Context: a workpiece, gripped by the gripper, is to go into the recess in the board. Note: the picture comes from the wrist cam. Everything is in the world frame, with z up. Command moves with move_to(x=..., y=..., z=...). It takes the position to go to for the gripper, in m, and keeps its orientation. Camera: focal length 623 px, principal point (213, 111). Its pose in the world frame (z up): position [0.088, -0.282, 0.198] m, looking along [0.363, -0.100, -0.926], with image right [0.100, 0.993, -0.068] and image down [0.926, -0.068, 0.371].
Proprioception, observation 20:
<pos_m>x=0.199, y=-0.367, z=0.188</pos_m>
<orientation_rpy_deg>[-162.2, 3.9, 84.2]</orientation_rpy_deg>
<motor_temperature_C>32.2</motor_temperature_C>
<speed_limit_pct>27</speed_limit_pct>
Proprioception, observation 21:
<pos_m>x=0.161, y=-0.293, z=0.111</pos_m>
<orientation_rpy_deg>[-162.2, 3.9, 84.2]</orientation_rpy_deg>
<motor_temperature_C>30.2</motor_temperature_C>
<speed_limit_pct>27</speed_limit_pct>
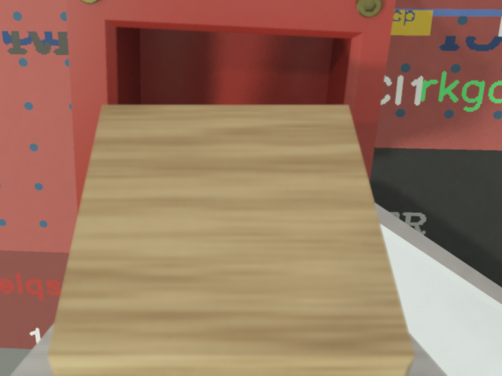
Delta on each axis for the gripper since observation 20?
x=-0.038, y=0.074, z=-0.077
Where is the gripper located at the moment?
x=0.161, y=-0.293, z=0.111
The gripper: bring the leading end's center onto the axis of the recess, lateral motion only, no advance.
move_to(x=0.154, y=-0.292, z=0.111)
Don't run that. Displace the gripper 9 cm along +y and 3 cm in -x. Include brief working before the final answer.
Now at x=0.161, y=-0.293, z=0.111
Move by x=-0.030, y=0.090, z=0.000
x: 0.161 - 0.030 = 0.131
y: -0.293 + 0.090 = -0.203
z: 0.111 + 0.000 = 0.111
Final answer: move_to(x=0.131, y=-0.203, z=0.111)
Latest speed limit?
27%
